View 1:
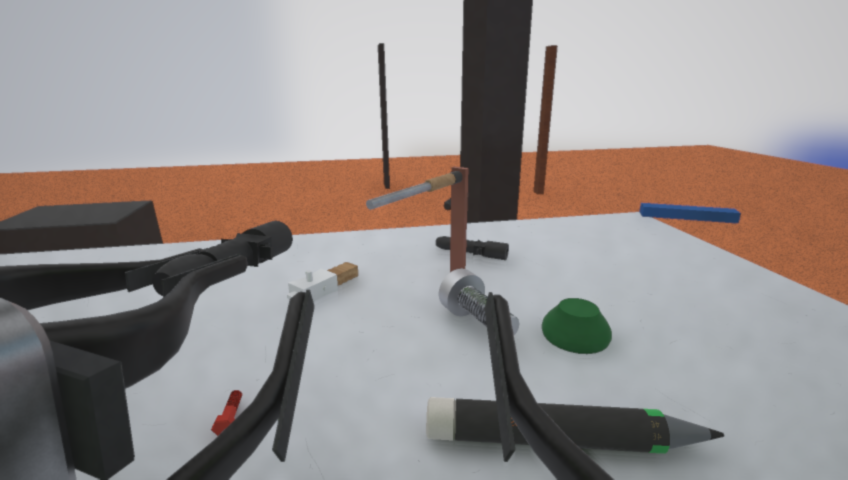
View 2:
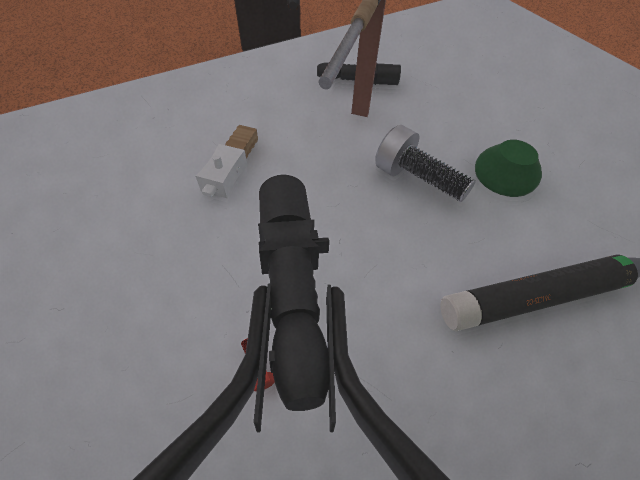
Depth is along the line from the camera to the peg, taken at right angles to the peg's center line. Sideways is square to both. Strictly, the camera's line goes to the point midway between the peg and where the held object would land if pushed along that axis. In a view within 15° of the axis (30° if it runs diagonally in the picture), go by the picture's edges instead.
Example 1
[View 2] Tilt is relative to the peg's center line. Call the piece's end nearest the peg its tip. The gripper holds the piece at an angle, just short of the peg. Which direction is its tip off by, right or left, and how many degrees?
Left, 20.5 degrees
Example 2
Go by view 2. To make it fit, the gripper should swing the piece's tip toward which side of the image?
Right
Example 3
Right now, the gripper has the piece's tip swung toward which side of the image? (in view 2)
Left
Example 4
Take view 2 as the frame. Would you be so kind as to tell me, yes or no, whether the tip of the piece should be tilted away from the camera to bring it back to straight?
No
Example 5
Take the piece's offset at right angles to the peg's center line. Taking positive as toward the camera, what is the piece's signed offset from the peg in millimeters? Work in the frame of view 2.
+3.9 mm
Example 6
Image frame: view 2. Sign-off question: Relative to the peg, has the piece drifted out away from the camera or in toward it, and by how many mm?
In toward the camera, 3.9 mm
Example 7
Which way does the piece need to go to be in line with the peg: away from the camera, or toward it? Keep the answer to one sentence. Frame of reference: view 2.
It needs to go away from the camera.
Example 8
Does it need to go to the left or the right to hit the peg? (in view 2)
left
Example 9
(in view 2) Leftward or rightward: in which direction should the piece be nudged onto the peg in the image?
Leftward
